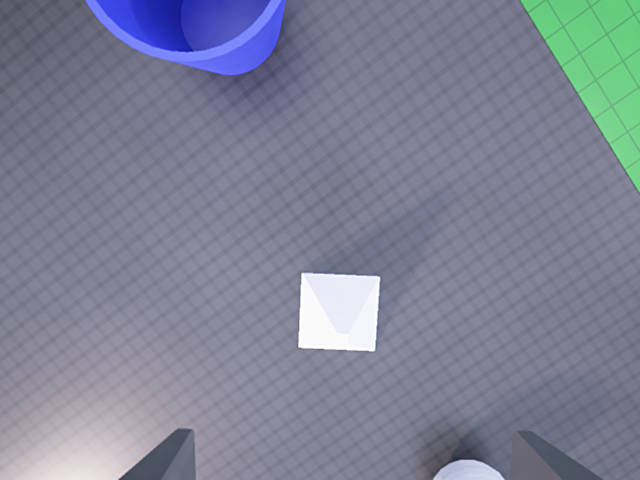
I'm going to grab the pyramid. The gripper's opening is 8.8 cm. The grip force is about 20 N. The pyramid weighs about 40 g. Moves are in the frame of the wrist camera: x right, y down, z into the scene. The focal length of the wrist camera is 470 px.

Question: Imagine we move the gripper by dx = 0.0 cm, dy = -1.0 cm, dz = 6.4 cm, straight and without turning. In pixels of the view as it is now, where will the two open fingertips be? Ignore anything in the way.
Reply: (235, 361) and (448, 362)

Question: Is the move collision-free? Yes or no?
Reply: Yes

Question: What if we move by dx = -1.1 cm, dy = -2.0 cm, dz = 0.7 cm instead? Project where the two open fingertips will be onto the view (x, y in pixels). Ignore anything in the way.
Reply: (164, 376) and (463, 378)

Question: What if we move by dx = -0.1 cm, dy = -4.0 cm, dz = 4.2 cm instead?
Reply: (222, 294) and (461, 296)

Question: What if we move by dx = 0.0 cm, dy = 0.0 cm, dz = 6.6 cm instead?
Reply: (237, 382) and (446, 384)

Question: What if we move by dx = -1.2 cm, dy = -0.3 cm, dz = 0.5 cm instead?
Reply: (157, 436) and (461, 438)

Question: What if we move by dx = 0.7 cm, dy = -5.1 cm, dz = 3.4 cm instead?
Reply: (241, 266) and (493, 268)
